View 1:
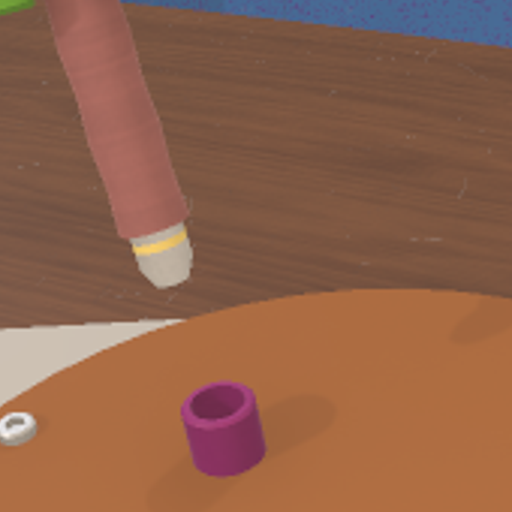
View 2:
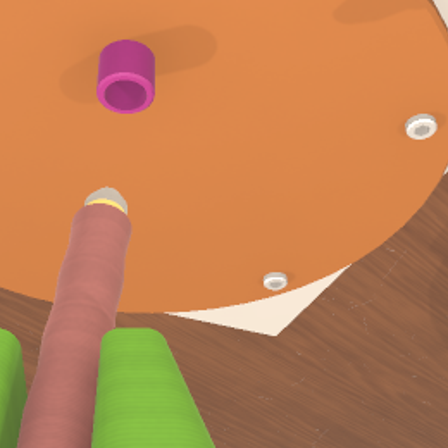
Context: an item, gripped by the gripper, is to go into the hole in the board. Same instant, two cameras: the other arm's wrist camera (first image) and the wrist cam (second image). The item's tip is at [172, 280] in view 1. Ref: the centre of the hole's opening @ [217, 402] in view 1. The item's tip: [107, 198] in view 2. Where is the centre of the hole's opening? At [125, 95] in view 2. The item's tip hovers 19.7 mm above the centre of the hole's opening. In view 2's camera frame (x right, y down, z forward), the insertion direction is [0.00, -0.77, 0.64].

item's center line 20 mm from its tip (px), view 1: [119, 118]
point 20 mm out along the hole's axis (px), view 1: [186, 266]
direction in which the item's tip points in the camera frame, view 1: [0.29, 0.91, 0.31]
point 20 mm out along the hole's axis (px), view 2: [121, 193]
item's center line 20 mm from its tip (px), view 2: [89, 289]
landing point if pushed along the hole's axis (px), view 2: [113, 102]
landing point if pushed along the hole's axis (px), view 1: [204, 414]
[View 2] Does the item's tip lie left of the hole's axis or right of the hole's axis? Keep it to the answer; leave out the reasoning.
left
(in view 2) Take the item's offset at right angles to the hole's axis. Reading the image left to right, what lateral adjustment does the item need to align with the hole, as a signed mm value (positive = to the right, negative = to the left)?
+1.9 mm
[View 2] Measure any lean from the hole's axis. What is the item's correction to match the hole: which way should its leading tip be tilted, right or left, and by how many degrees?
Left, 5 degrees
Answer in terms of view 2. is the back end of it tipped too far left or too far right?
left
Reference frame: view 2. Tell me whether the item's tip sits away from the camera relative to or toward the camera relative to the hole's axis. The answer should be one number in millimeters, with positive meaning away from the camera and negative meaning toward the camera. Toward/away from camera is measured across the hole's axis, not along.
1.8
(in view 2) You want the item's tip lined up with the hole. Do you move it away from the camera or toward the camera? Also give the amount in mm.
toward, 1.8 mm
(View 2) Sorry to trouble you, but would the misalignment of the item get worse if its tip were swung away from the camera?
Yes
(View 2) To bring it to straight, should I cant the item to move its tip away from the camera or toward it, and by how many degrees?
Tip toward the camera, 16°
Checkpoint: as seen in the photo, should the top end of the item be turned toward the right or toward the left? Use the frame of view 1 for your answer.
right
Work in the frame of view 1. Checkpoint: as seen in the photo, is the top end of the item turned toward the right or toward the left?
left
